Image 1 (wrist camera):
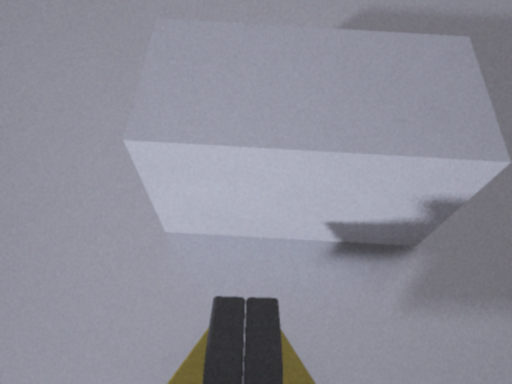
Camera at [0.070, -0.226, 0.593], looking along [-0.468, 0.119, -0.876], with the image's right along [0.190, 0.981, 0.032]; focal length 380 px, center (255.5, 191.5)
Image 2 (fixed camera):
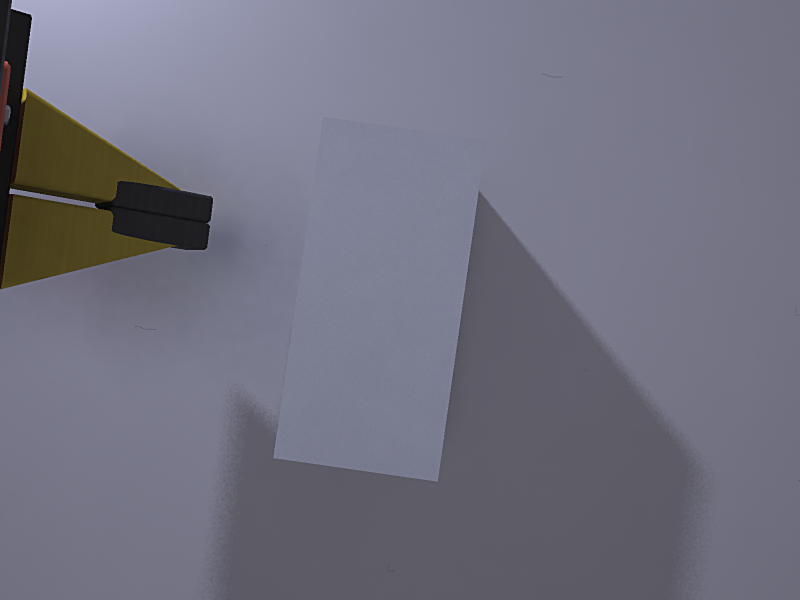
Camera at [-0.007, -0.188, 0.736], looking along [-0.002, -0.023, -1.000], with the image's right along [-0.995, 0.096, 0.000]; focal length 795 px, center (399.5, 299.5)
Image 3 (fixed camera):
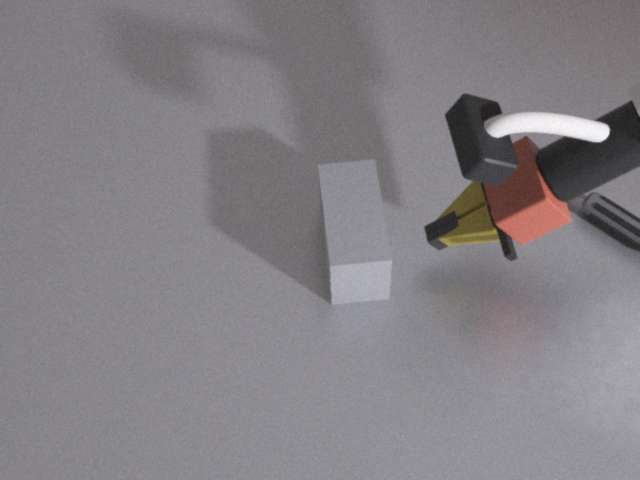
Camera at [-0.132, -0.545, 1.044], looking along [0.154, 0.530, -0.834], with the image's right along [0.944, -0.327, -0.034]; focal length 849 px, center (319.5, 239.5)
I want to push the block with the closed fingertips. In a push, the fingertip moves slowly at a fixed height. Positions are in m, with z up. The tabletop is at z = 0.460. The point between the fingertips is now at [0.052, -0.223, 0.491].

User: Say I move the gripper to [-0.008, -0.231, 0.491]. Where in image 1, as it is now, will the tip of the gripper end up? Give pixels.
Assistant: [187, 140]

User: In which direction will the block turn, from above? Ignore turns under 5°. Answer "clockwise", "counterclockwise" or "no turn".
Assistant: clockwise

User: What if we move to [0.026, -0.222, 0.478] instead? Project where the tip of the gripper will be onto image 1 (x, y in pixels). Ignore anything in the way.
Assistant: [231, 246]

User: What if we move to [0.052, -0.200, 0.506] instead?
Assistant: [343, 291]

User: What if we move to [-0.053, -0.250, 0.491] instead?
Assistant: [125, 52]
